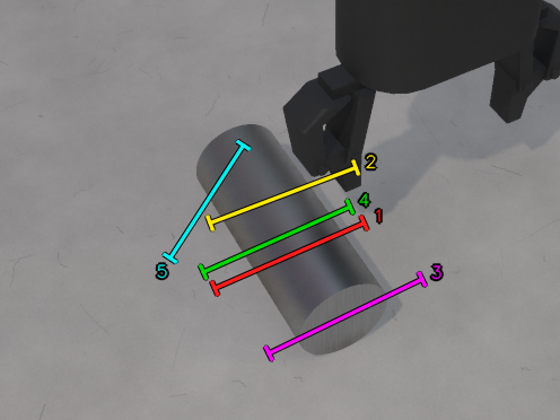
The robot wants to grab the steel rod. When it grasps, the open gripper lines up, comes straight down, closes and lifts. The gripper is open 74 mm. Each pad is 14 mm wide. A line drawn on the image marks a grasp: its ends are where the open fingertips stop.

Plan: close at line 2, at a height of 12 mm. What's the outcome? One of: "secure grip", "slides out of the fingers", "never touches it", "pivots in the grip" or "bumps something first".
pivots in the grip
